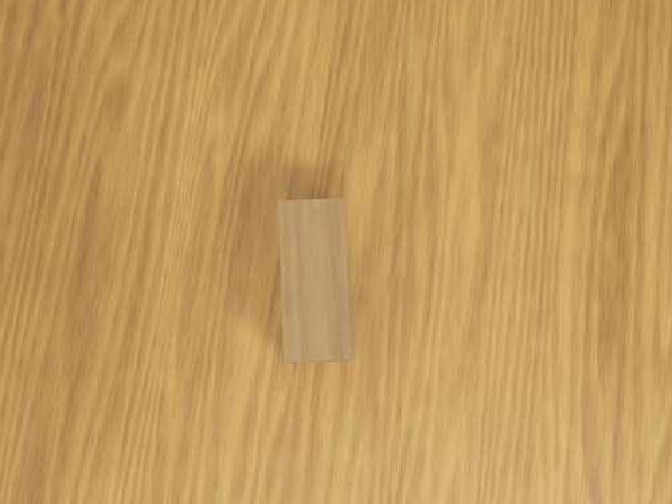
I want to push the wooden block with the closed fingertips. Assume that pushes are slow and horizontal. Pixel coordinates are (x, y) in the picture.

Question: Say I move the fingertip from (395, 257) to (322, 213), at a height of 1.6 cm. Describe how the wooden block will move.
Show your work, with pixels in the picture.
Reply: In the picture, it goes mostly left.
The center of mass is at (314, 284).
The push's line passes above the center of mass.
Pushing left, above the center of mass, turns it counterclockwise.
Answer: It slides, and turns counterclockwise by about 25° (seen from above).
